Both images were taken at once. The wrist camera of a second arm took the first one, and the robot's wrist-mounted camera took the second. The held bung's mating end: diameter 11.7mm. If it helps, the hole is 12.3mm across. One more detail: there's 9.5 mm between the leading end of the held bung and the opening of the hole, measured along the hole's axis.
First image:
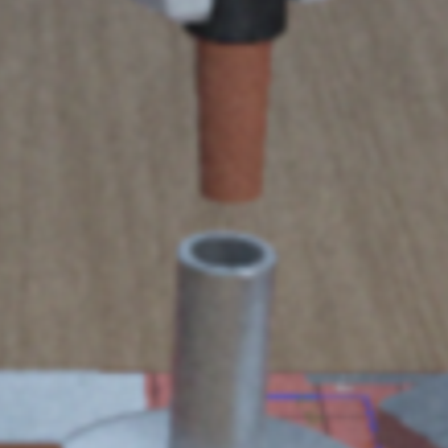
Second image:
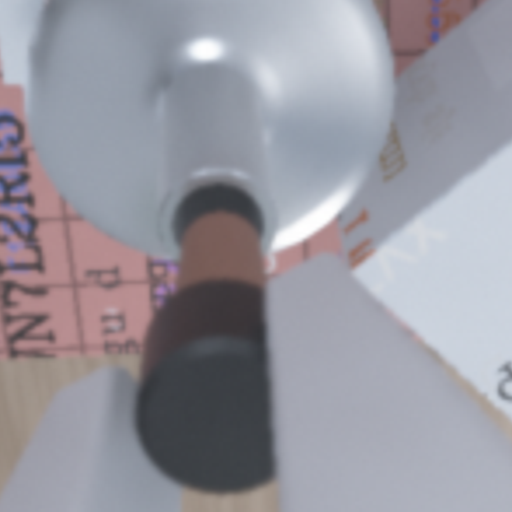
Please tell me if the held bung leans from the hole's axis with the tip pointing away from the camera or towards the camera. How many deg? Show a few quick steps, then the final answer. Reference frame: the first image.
Tip at (230,193)
30 mm back along its center line: (234,9)
If it were straight, that would be at (240,14)
The difference has a component of 6.2 px away from the camera
At about 2.05 px/mm, that's 6.2 / 2.05 = 3.0 mm
Its tail end leans asin(3.0 / 30) = 6° that way, so its tip points towards the camera
Answer: Towards, 6°
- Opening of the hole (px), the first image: (226,251)
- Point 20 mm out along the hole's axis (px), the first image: (233,136)
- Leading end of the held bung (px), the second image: (221,250)
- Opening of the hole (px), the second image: (218,225)
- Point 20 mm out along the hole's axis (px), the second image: (223,304)
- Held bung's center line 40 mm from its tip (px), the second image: (223,418)
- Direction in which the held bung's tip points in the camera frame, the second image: [-0.01, -0.33, 0.95]
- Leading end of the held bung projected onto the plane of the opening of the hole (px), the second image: (218,215)
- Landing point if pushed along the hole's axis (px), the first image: (227,247)
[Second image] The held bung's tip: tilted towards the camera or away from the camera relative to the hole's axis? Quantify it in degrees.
Away, 6°
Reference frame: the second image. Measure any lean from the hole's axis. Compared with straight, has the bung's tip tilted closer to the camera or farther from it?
Farther from the camera.
